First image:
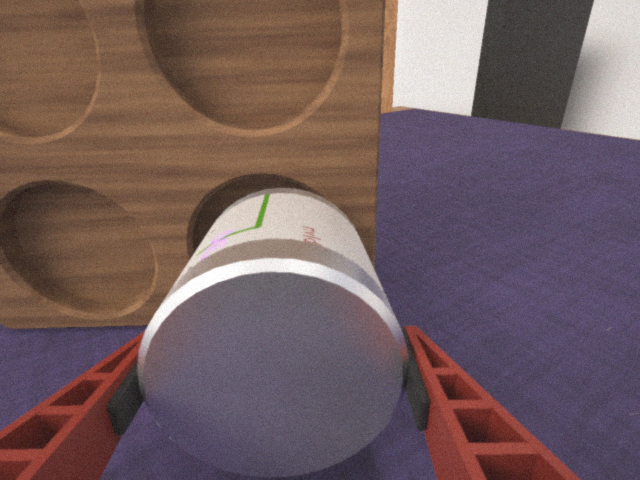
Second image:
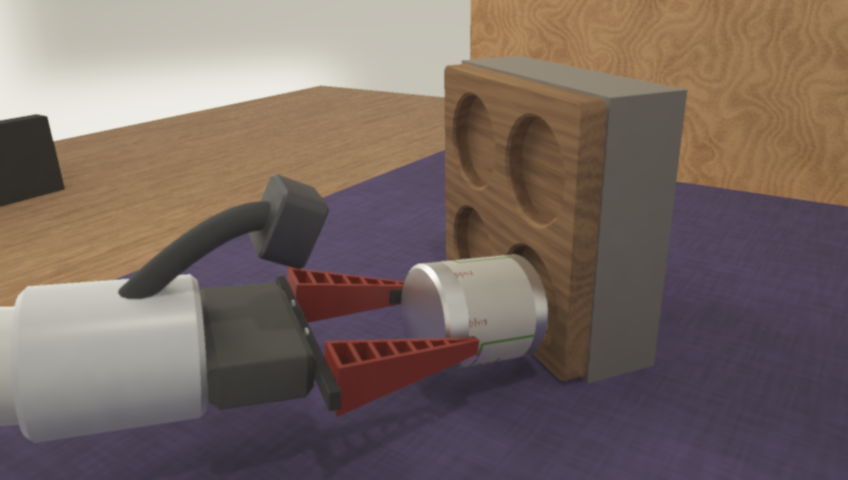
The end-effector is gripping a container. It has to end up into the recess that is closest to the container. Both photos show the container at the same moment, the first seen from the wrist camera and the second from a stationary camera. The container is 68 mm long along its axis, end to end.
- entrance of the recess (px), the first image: (267, 251)
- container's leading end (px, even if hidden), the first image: (284, 264)
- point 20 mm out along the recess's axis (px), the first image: (261, 277)
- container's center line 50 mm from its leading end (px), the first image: (279, 340)
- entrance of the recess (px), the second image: (527, 295)
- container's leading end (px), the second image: (519, 304)
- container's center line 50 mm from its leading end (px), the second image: (449, 314)
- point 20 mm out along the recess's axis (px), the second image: (500, 301)
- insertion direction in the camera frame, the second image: [0.93, -0.16, 0.34]
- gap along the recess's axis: 10.4 mm
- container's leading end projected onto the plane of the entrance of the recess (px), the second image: (534, 301)
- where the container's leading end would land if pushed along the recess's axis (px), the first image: (286, 251)

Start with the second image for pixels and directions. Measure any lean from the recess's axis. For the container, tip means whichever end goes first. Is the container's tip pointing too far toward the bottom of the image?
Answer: Yes

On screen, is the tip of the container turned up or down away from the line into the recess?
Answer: down

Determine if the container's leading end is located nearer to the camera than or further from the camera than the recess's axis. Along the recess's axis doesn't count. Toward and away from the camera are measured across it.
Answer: nearer

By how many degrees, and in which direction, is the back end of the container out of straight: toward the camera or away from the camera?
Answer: 6°, toward the camera

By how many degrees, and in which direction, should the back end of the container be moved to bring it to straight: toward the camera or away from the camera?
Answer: 6°, away from the camera

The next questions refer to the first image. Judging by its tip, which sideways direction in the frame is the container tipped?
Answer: Left

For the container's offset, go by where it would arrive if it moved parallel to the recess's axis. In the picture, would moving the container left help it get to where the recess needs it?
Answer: Yes
